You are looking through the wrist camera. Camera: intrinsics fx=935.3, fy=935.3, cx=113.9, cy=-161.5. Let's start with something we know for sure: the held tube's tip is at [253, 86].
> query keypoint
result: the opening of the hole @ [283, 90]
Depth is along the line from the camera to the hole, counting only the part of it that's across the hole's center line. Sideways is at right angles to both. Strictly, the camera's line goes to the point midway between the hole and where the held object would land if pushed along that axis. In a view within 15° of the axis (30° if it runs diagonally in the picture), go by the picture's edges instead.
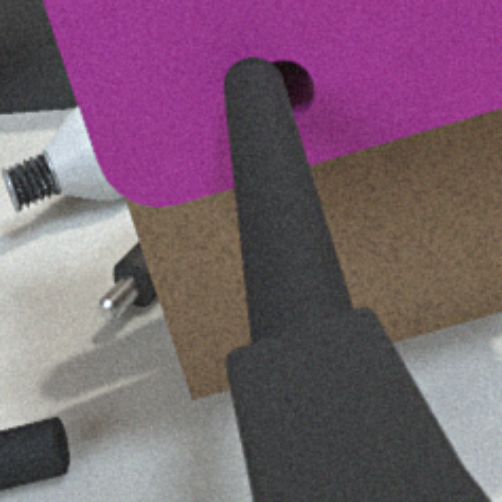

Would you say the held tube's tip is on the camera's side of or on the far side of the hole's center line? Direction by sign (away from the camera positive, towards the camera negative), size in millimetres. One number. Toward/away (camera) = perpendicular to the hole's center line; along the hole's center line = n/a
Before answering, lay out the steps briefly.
Tip at [253, 86], hole at [283, 90]
Gap along the axis ≈ 2.3 mm
Pushed straight in, it lands at [251, 82]
Its miss has a component of 18.0 px towards the camera
Scale that way ≈ 6.28 px/mm
Offset = 18.0 / 6.28 = 2.9 mm
Final answer: -2.9
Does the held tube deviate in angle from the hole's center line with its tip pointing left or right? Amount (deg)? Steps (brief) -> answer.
Tip at [253, 86]
50 mm back along its center line: [286, 247]
If it were straight, that would be at [302, 242]
The difference has a component of 16.3 px left
At about 9.81 px/mm, that's 16.3 / 9.81 = 1.7 mm
Its rear end leans asin(1.7 / 50) = 2° that way, so its tip points right
Final answer: right, 2 degrees
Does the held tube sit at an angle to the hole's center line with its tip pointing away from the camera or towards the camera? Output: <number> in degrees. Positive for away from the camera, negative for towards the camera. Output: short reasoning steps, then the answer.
If it were straight, the held tube would be seen about 19° from end-on
It's seen about 19° from end-on
Its rear end leans 19 - 19 = 0°
Final answer: 0
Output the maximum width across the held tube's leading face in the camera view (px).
61 px
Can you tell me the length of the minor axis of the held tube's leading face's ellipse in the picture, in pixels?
58 px
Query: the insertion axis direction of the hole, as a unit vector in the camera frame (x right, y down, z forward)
[0.05, -0.05, 1.00]
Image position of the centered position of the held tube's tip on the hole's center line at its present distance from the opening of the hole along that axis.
[285, 95]
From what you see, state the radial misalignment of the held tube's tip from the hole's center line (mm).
5.1 mm
